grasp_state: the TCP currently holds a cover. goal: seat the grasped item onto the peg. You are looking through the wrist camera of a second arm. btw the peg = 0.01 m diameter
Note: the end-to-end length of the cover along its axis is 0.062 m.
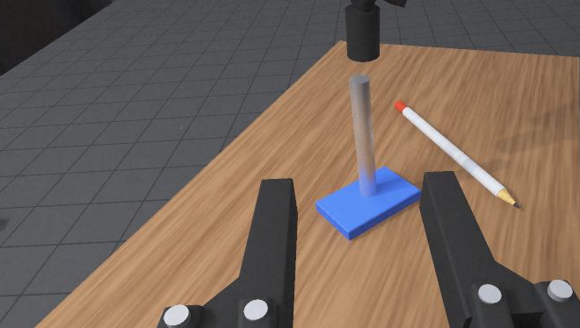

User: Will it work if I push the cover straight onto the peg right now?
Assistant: Not yet. Tilt the cover's top 3 degrees left and 2 degrees away from the camera, pivoting on its leading end. Shift the cover 3.0 mm left and 15.1 mm toward the camera. Then guide it straight on.
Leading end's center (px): [363, 55]
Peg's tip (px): [359, 79]
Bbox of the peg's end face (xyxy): [348, 74, 369, 83]
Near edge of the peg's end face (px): [359, 83]
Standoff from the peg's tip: 5.4 mm
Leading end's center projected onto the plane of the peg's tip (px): [364, 65]
